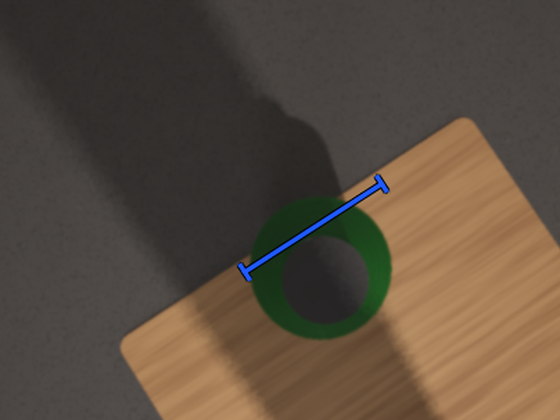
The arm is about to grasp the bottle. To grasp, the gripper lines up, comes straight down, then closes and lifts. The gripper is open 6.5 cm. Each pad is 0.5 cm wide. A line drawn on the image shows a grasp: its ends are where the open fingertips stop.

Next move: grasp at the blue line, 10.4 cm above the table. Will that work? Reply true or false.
false
